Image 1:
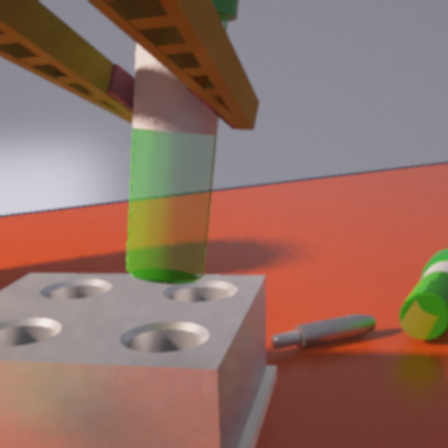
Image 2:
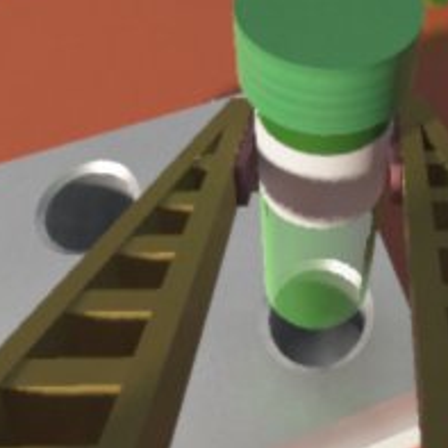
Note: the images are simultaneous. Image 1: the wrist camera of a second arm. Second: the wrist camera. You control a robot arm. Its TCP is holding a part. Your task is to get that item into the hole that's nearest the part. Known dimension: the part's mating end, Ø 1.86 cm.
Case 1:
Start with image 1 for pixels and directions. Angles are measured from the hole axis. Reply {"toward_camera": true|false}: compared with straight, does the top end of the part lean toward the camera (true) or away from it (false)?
{"toward_camera": false}

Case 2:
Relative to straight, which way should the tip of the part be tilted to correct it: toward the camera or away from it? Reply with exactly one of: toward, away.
away

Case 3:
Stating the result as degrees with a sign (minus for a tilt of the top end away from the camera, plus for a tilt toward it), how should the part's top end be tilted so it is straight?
+2°

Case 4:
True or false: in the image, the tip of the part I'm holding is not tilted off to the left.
False

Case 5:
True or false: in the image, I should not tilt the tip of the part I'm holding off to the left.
True

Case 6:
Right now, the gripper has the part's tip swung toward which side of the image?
Left

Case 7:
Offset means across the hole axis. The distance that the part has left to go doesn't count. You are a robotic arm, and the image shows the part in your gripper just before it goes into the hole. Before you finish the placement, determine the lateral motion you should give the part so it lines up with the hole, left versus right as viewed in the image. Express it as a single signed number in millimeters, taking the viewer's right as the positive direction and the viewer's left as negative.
-1.2 mm
